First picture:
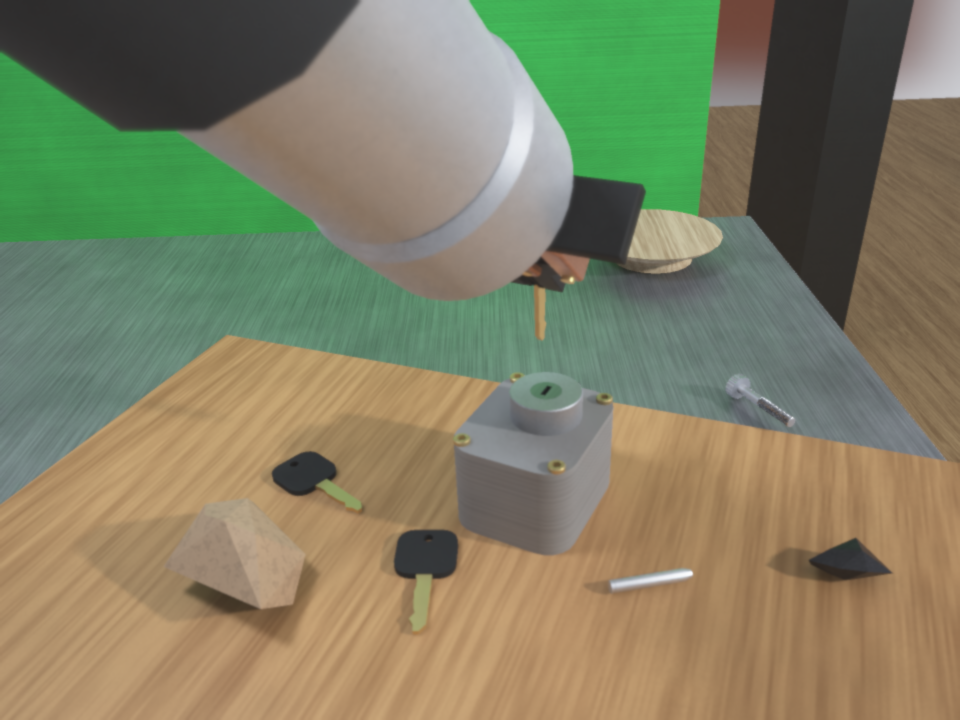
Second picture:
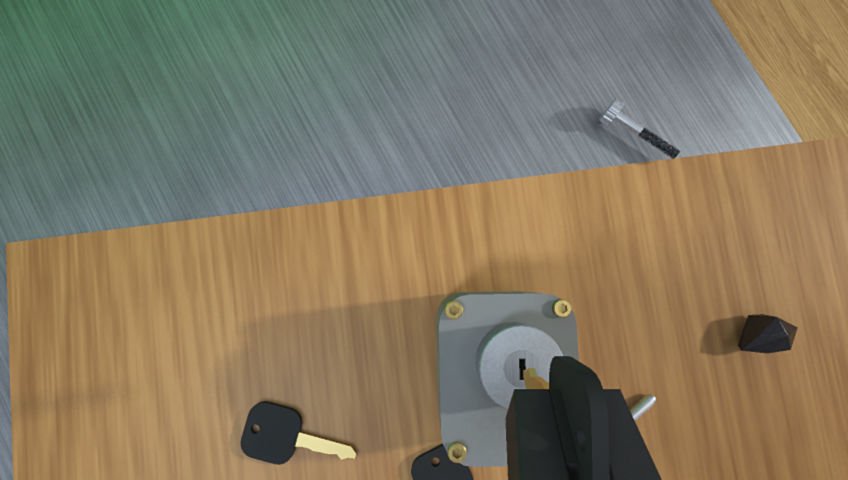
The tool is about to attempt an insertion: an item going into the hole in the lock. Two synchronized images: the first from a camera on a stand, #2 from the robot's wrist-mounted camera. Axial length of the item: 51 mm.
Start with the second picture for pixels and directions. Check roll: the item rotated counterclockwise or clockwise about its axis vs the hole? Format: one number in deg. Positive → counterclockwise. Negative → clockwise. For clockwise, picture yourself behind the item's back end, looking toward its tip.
-1

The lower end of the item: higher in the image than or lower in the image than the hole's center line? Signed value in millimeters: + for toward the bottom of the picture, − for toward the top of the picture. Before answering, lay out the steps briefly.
Tip at (526, 373), hole at (522, 369)
Gap along the axis ≈ 21.2 mm
Pushed straight in, it lands at (511, 359)
Its miss has a component of 9.1 px toward the top of the picture
Scale that way ≈ 3.04 px/mm
Offset = 9.1 / 3.04 = 3.0 mm
Answer: -3.0

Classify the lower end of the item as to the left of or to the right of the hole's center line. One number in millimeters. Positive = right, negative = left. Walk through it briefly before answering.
Tip at (526, 373), hole at (522, 369)
Gap along the axis ≈ 21.2 mm
Pushed straight in, it lands at (511, 359)
Its miss has a component of 10.7 px left
Scale that way ≈ 2.97 px/mm
Offset = 10.7 / 2.97 = 3.6 mm
Answer: -3.6

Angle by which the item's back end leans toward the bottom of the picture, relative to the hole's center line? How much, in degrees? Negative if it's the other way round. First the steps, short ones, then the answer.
Tip at (526, 373)
50 mm back along its center line: (598, 449)
If it were straight, that would be at (597, 436)
The difference has a component of 13.2 px toward the bottom of the picture
At about 6.15 px/mm, that's 13.2 / 6.15 = 2.1 mm
Its back end leans asin(2.1 / 50) = 2° that way, so its tip points toward the top of the picture
Answer: 2

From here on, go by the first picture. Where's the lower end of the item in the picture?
(541, 338)

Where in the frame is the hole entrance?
(546, 390)

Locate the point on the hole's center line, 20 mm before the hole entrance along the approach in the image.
(546, 346)

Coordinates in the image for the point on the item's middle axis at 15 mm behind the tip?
(540, 304)

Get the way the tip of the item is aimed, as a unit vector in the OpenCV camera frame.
[0.06, 0.84, 0.54]

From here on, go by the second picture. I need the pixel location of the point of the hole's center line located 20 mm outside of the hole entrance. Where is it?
(538, 383)

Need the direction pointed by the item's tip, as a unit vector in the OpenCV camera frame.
[0.00, 0.06, 1.00]

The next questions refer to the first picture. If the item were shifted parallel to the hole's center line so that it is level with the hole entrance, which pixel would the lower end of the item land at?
(541, 384)
